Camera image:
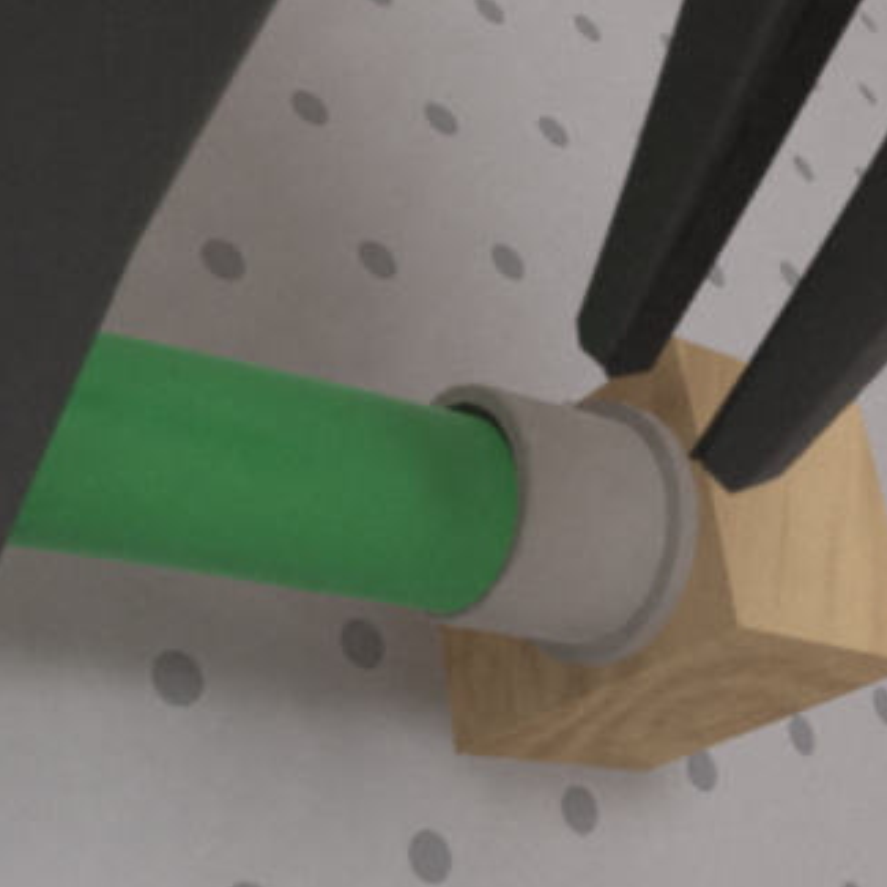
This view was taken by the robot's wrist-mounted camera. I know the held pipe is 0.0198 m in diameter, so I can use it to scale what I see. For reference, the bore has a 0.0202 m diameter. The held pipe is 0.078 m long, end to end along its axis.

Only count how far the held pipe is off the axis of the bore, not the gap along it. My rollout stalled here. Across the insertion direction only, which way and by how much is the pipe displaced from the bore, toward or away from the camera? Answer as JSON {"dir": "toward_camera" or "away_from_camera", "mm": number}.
{"dir": "toward_camera", "mm": 1}
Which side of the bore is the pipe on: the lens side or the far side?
the lens side
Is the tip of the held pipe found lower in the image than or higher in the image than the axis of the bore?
lower
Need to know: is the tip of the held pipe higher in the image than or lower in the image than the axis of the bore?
lower
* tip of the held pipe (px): [453, 513]
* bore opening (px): [451, 501]
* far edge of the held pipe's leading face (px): [398, 502]
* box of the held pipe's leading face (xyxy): [396, 416, 517, 612]
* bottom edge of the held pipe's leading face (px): [434, 611]
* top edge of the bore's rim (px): [469, 402]
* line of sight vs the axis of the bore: 53 deg
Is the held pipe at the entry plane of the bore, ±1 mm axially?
yes
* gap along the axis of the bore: 0 mm
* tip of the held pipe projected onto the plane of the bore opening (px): [455, 514]
